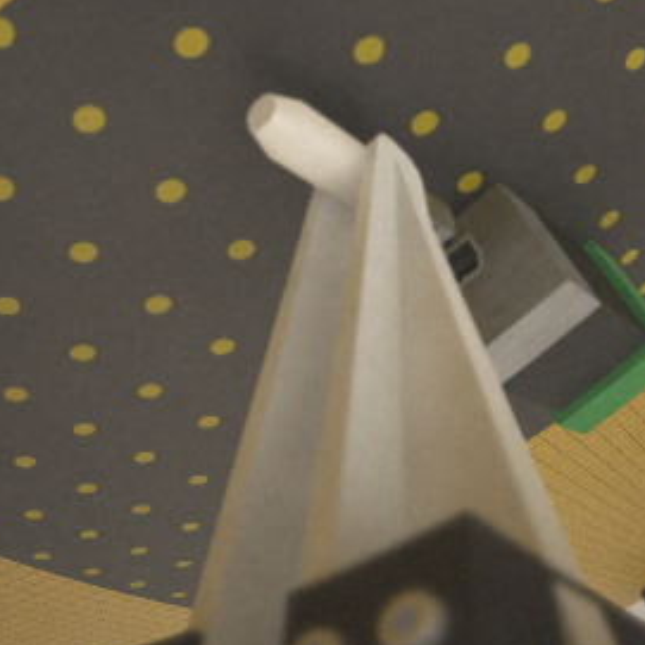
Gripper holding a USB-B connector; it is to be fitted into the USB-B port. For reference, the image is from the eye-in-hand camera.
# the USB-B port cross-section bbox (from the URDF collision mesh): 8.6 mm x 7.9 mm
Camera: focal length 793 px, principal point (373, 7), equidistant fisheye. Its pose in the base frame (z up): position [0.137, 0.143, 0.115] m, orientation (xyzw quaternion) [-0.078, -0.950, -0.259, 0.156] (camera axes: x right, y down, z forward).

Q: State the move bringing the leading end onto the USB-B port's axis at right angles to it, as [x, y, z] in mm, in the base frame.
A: [2.5, 1.8, 1.4]

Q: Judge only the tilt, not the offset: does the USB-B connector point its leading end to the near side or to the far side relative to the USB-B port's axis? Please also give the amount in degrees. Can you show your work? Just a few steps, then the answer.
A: If it were straight, the USB-B connector would be seen about 42° from end-on
It's seen about 43° from end-on
Its tail end leans 43 - 42 = 1° to the far side, so its leading end points to the near side
So: Near side, 1 deg

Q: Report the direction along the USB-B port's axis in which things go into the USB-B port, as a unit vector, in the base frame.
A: [-0.59, 0.81, 0.00]

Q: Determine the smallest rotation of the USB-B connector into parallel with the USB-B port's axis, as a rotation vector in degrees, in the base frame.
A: [-1, -1, -1]

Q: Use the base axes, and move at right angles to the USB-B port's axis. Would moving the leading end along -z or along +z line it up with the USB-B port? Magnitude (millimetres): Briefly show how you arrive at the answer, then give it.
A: Move toward the bottom of the picture ≈ 3.4 mm, along [0.76, 0.55, 0.35]
Move to the far side ≈ -0.3 mm, along [0.28, 0.20, -0.94]
z: 3.4 × 0.35 + -0.3 × -0.94 = 1.5 mm
So: +z, 1.5 mm
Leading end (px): (438, 229)
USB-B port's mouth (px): (460, 263)
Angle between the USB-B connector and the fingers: 67 deg
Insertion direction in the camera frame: [0.60, 0.56, 0.57]
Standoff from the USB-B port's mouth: 11.8 mm
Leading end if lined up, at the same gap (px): (430, 244)
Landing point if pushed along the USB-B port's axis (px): (468, 249)
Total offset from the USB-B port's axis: 3.4 mm
